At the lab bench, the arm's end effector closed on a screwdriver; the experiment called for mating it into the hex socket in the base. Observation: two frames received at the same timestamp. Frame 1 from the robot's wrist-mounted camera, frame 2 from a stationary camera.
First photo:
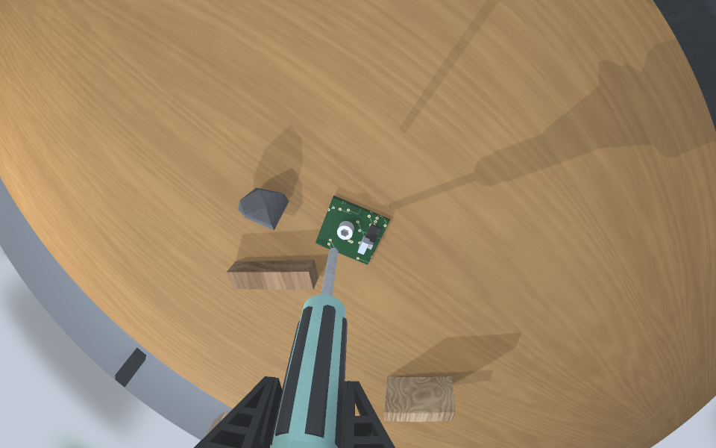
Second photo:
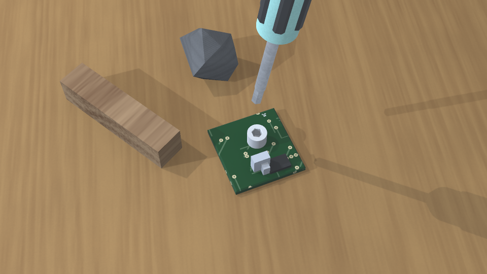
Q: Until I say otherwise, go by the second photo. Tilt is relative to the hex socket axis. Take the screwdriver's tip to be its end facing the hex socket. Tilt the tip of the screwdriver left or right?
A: Right
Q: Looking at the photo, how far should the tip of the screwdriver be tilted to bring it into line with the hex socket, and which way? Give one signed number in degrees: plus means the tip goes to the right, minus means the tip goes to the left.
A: 8°
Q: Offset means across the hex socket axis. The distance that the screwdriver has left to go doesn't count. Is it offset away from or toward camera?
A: Away
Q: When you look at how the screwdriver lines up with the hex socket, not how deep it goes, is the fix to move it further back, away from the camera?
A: No
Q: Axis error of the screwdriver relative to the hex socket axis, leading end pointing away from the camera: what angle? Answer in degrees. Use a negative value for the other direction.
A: 3
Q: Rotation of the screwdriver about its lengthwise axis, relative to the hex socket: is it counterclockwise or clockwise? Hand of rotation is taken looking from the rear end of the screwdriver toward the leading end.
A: Counterclockwise
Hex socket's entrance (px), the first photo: (344, 232)
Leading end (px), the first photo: (333, 251)
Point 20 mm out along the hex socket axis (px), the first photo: (338, 249)
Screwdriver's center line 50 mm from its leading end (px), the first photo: (324, 309)
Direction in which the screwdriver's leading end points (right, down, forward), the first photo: [0.00, -0.38, 0.93]
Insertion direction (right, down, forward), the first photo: [0.13, -0.43, 0.90]
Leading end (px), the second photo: (256, 100)
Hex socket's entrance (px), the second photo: (257, 132)
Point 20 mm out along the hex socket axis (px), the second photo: (258, 108)
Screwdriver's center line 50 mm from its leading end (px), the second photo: (276, 29)
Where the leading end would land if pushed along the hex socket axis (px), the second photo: (255, 129)
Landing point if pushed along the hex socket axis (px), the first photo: (341, 231)
